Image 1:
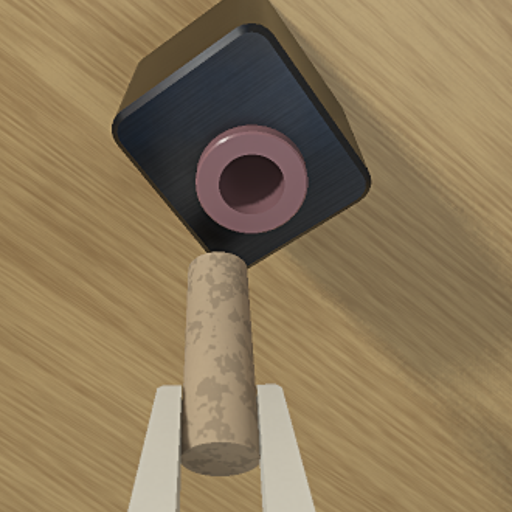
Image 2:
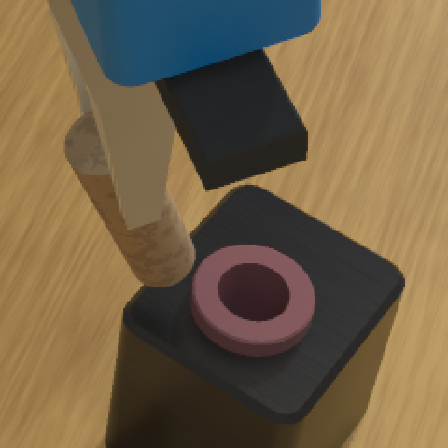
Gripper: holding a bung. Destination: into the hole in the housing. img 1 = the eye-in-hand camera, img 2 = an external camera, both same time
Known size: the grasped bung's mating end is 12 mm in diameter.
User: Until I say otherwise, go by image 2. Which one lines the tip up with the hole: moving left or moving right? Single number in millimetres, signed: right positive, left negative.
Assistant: 16.4

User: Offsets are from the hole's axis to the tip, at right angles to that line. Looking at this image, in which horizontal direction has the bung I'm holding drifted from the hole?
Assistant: To the left.

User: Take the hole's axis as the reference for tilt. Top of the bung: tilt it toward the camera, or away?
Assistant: Away

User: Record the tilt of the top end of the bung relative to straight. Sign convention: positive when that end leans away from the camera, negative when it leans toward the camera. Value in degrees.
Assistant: -12°

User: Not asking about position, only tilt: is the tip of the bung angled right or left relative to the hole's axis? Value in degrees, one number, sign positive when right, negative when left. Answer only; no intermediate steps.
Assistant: 18

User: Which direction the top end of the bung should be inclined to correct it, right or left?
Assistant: It should be inclined to the right.
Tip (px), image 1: (217, 270)
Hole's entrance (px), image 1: (251, 184)
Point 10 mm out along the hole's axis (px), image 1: (252, 207)
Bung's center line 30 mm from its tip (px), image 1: (219, 415)
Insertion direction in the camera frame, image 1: [0.04, -0.43, 0.90]
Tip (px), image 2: (162, 257)
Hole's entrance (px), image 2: (254, 291)
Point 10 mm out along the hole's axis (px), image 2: (261, 255)
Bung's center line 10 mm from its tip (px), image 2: (148, 228)
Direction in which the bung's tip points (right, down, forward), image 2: [0.28, 0.60, 0.75]
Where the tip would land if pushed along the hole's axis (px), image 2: (159, 281)
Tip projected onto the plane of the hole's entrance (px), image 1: (218, 254)

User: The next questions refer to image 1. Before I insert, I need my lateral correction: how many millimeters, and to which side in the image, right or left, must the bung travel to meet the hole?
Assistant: 6.6 mm, right

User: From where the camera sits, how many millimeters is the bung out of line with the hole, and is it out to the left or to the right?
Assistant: 6.6 mm, to the left
